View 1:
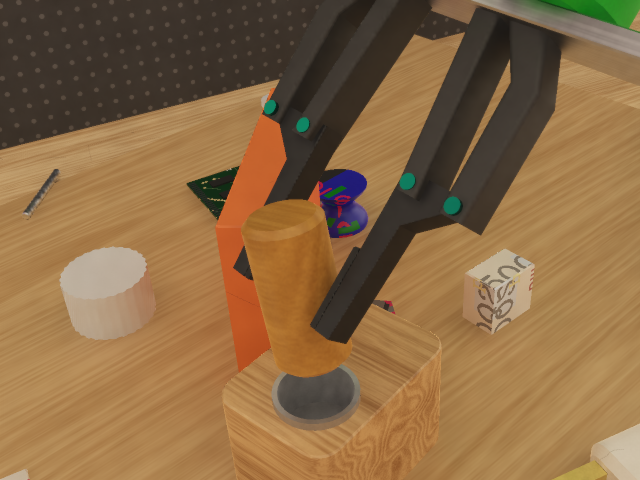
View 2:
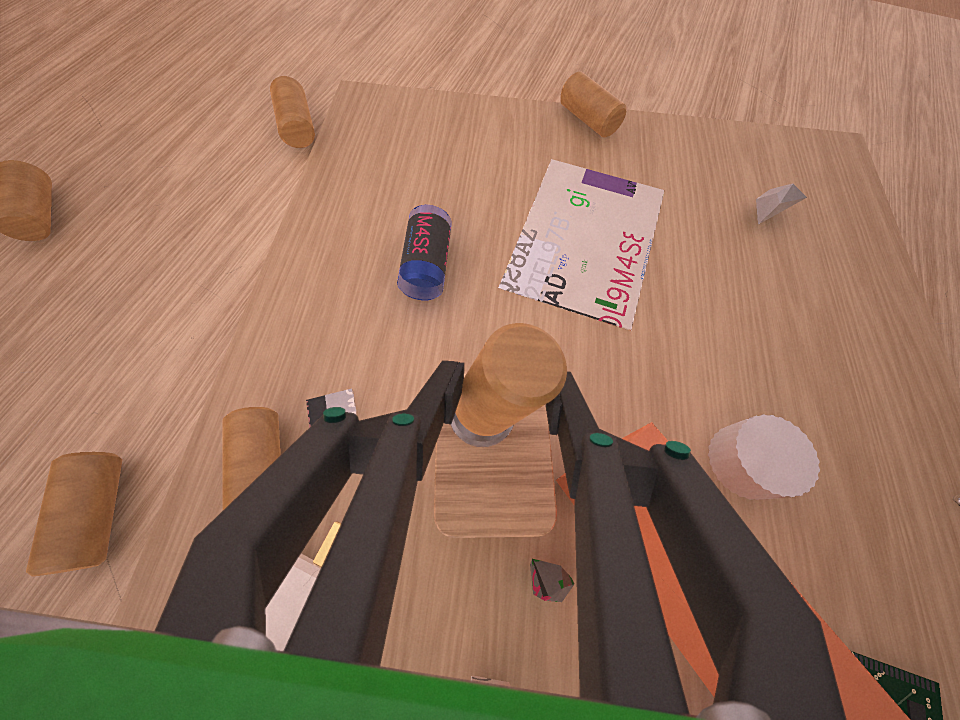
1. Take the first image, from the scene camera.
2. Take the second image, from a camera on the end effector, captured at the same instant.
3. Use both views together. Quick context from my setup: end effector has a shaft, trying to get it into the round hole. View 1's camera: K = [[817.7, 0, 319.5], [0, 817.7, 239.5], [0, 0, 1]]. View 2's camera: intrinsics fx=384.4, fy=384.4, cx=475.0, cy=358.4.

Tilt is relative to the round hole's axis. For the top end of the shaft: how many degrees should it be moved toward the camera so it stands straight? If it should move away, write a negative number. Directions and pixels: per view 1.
+10°
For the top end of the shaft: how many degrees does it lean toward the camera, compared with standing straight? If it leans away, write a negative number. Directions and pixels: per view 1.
-10°
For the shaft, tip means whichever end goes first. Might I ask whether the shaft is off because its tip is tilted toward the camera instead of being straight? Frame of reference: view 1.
Yes
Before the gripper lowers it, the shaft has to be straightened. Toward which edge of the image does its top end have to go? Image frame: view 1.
Right
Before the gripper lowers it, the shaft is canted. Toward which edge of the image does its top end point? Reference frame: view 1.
Left
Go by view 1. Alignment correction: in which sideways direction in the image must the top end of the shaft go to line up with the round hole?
Right
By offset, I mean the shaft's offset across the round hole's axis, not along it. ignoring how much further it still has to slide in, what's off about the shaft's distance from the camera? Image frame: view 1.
it's too far
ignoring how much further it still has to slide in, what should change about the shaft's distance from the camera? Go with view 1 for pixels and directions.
make it closer
